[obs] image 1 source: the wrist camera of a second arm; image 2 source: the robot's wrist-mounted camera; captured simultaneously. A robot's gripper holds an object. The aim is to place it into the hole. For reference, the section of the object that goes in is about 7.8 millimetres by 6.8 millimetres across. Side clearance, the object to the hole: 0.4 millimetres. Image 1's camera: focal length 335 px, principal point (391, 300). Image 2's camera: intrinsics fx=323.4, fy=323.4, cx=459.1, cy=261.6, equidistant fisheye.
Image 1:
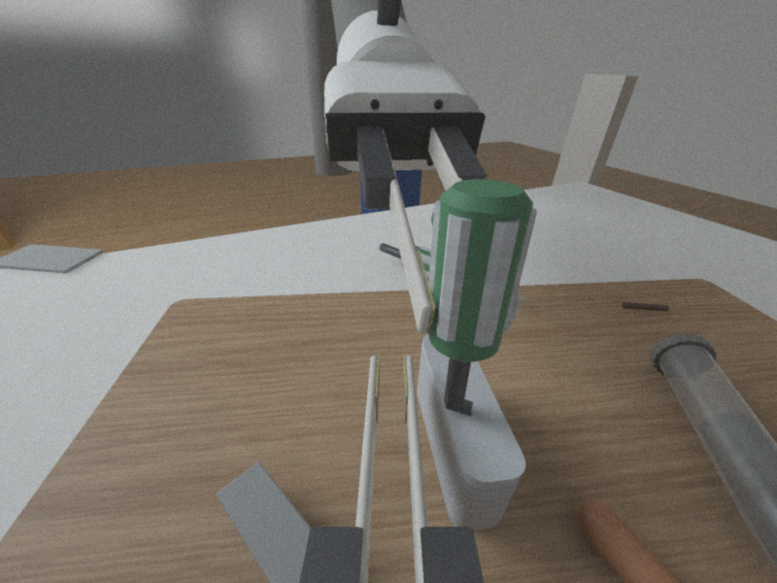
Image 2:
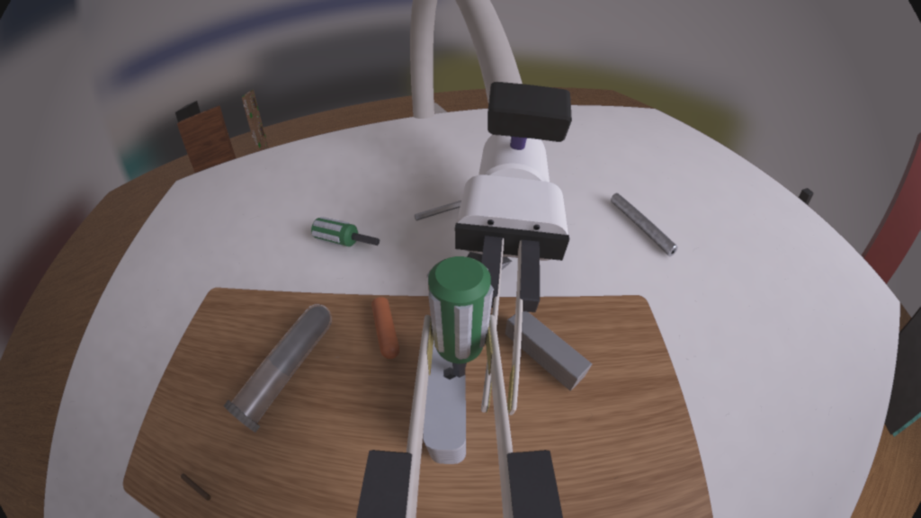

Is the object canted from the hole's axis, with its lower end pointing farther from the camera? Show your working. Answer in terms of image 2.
Lower end at (459, 372)
50 mm back along its center line: (459, 324)
If it were straight, that would be at (457, 320)
The difference has a component of 3.6 px closer to the camera
At about 1.76 px/mm, that's 3.6 / 1.76 = 2.0 mm
Its rear end leans asin(2.0 / 50) = 2° that way, so its lower end points farther from the camera
Answer: yes
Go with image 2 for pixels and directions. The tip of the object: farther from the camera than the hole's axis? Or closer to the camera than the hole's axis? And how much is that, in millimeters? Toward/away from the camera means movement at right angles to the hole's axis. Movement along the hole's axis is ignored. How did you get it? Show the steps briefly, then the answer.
Image 2: lower end at (459, 372), hole at (449, 373)
Image 1: lower end at (453, 404), hole at (466, 407)
Let g be the gap along the axis, d the offset away from image 2's camera, and s the offset to the right in image 2
s ≈ 5.7 mm
In image 2 it looks 0.3 mm out along the axis: 0.47 g + 0.88 d - 0.03 s = 0.3
In image 1 it looks -0.6 mm out along the axis: 0.64 g - 0.65 d - 0.42 s = -0.6
Solving: g = 2.2 mm, d = -0.6 mm
Answer: closer, 0.6 mm
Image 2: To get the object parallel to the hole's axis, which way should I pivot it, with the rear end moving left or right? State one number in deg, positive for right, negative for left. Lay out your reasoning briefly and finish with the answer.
Lower end at (459, 372)
50 mm back along its center line: (459, 324)
If it were straight, that would be at (457, 320)
The difference has a component of 1.5 px right
At about 2.21 px/mm, that's 1.5 / 2.21 = 0.7 mm
Its rear end leans asin(0.7 / 50) = 1° that way, so its lower end points left
Answer: -1
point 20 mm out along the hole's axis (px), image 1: (475, 372)
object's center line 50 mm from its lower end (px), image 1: (470, 297)
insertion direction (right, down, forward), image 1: [-0.03, 0.82, 0.57]
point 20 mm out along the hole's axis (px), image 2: (448, 356)
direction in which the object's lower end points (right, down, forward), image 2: [0.00, 0.71, 0.70]
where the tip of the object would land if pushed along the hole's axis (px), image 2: (459, 373)
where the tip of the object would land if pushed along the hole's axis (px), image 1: (452, 408)
